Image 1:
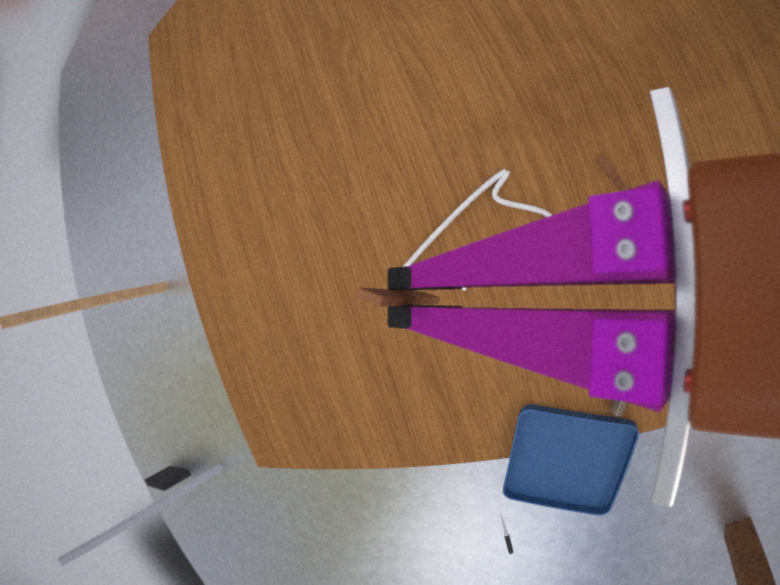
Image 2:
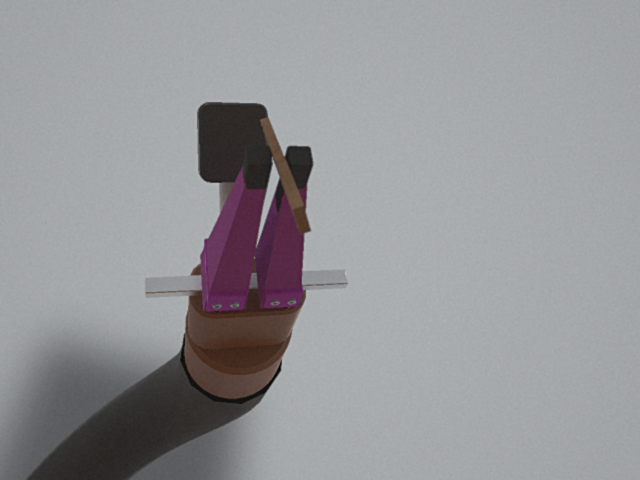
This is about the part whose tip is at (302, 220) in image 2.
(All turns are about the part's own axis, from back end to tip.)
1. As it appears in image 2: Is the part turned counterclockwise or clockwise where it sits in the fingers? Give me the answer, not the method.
Counterclockwise
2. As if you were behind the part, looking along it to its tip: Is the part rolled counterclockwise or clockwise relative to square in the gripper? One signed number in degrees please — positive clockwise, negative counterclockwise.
19
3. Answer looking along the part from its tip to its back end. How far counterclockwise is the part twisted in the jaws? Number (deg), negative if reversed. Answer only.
19
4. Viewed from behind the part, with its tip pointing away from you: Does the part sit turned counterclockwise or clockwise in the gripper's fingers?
Clockwise
